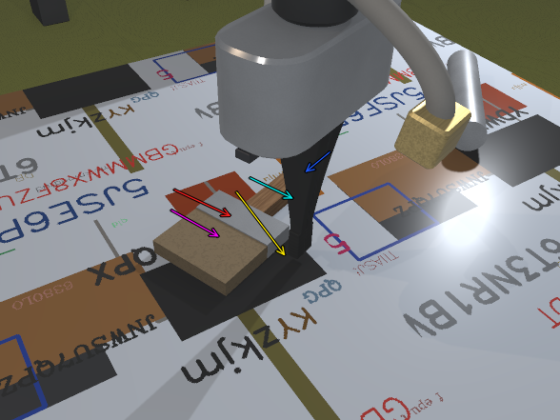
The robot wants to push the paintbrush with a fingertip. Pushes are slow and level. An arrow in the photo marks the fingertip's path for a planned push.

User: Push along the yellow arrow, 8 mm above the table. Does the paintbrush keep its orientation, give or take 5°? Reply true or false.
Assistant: false
